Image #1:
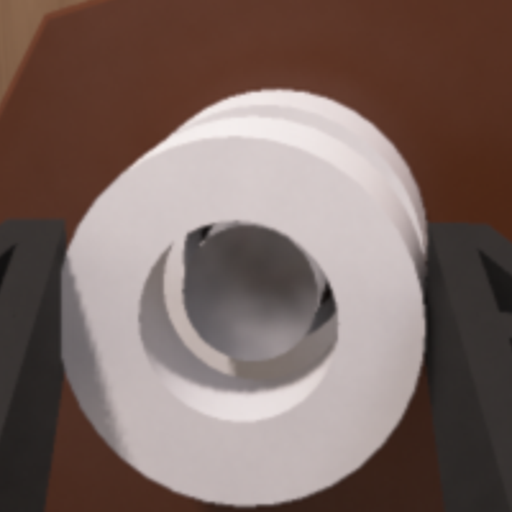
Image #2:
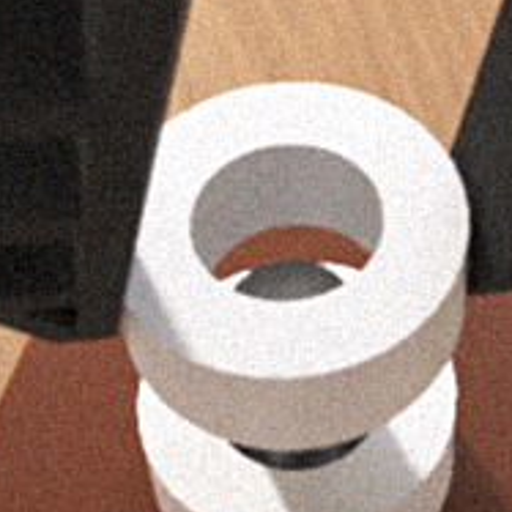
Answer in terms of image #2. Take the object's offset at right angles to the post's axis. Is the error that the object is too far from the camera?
Yes

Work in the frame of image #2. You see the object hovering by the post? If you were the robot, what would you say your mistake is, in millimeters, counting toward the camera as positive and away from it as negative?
-1 mm

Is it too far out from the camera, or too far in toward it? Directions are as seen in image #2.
Too far out from the camera, 1 mm.
